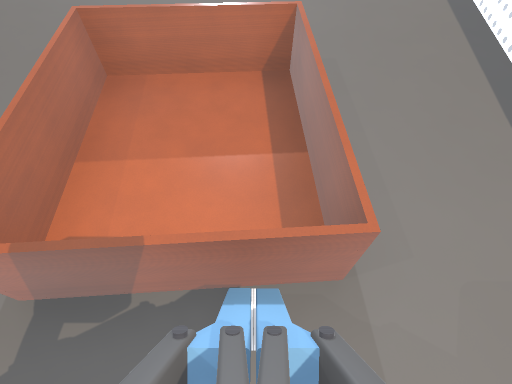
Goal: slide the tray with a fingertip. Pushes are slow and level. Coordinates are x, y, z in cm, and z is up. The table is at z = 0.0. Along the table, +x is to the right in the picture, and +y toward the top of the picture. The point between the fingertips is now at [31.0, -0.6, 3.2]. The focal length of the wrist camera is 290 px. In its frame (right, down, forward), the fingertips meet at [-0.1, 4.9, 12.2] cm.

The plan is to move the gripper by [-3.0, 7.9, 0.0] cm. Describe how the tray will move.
It slides along with almost no turn.

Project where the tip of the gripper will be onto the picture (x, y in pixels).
[202, 163]

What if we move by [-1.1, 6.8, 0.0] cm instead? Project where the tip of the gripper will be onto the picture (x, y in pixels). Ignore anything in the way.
[234, 179]

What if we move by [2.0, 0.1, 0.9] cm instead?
[304, 301]

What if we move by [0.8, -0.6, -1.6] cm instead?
[270, 330]

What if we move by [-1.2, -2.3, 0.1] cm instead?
[220, 373]

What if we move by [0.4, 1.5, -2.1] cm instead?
[262, 287]

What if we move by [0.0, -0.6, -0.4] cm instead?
[253, 325]
